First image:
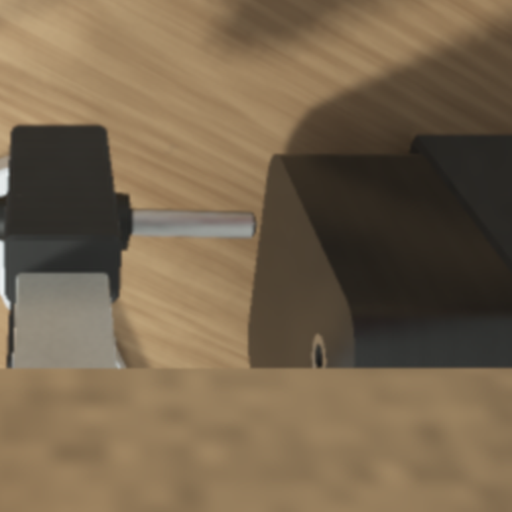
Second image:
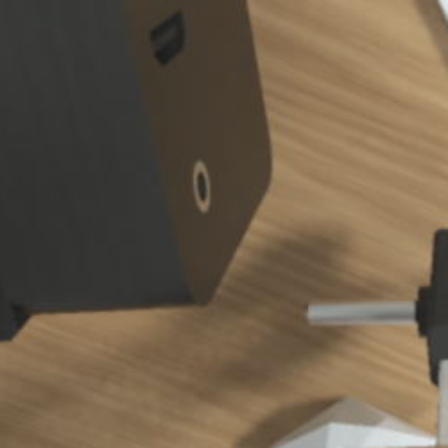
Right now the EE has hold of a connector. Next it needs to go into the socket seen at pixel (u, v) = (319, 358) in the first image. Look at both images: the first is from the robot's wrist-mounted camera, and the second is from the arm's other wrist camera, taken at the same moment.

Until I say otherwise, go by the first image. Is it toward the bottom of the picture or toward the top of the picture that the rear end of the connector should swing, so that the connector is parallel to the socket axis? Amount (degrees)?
Down, 1°
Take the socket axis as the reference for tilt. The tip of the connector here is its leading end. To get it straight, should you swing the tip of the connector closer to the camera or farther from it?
closer
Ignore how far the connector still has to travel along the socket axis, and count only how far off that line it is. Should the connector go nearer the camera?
No
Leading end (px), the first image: (254, 225)
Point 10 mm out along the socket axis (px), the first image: (253, 358)
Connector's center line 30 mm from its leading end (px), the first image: (42, 219)
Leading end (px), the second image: (306, 312)
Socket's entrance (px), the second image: (201, 186)
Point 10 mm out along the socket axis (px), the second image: (269, 183)
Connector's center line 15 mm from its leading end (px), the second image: (400, 311)
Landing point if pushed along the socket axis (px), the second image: (232, 315)
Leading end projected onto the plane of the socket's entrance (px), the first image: (339, 225)
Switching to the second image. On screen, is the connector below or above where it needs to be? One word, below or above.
below
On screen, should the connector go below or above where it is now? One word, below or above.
above
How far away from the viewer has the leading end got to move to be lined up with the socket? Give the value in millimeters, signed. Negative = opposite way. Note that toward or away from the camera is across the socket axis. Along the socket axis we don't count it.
-10.8
